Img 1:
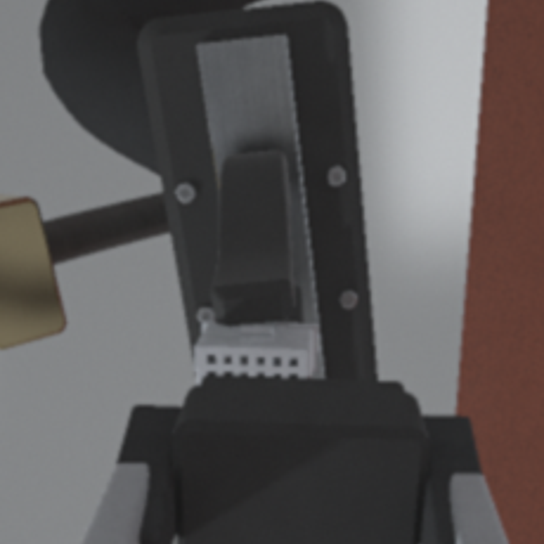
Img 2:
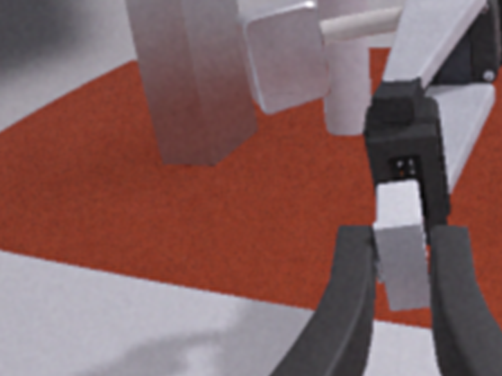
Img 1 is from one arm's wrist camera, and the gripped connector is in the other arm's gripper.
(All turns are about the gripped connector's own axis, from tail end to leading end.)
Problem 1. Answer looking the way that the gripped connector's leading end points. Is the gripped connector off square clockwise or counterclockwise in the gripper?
Counterclockwise

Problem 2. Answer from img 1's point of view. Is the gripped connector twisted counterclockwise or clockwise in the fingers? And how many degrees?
7 degrees clockwise

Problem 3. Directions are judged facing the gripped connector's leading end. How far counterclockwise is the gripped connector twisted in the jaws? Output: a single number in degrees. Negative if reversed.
-7

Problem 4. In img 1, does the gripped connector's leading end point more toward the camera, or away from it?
Toward

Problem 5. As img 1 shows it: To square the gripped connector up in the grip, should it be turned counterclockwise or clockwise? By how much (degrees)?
7 degrees counterclockwise

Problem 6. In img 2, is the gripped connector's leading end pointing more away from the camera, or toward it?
Away
